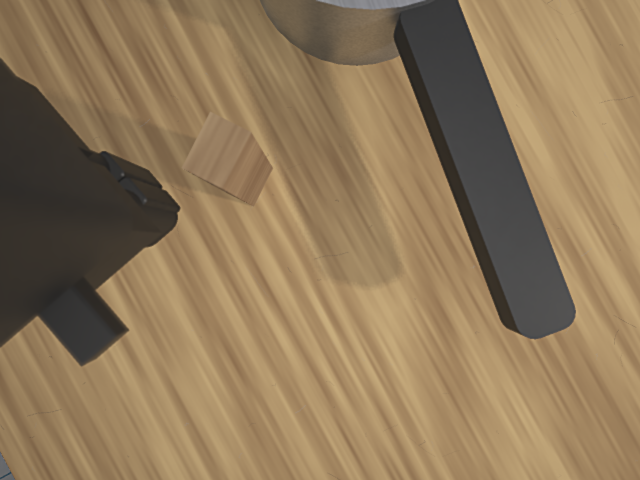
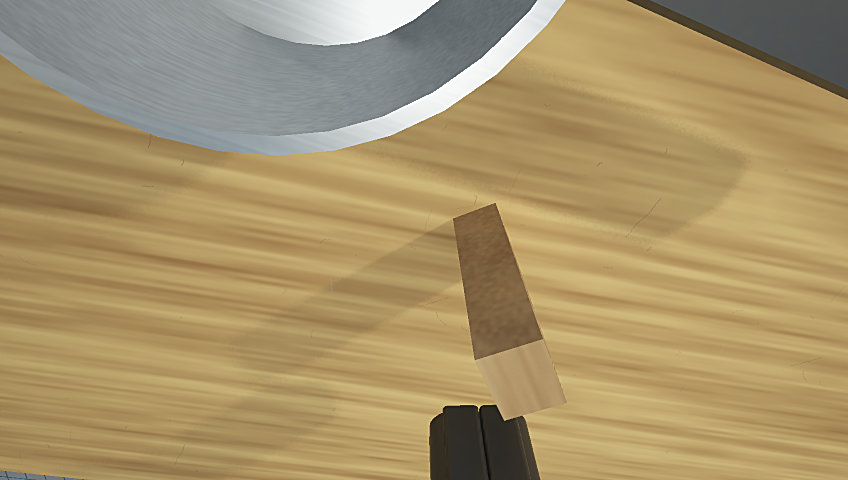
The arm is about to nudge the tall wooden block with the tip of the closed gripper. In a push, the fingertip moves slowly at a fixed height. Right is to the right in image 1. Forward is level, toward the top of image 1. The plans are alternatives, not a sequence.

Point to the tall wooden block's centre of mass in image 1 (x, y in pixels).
(236, 168)

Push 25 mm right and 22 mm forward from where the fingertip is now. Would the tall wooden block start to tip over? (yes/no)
yes

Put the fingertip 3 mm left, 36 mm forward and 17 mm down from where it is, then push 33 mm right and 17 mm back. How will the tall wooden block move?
It starts to tip over.
